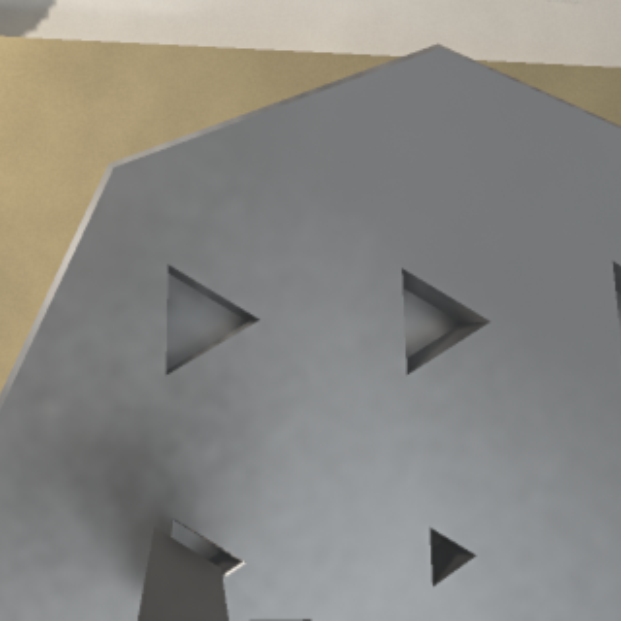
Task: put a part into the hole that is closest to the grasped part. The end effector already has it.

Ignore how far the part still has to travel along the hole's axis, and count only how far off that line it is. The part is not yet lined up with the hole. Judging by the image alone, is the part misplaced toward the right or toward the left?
Toward the left
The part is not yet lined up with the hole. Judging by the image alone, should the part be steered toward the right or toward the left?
Toward the right
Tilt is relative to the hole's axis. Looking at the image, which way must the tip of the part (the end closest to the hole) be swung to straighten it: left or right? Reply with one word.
left
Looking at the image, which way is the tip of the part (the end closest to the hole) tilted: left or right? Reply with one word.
right
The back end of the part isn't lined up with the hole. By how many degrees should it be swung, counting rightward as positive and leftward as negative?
+5°
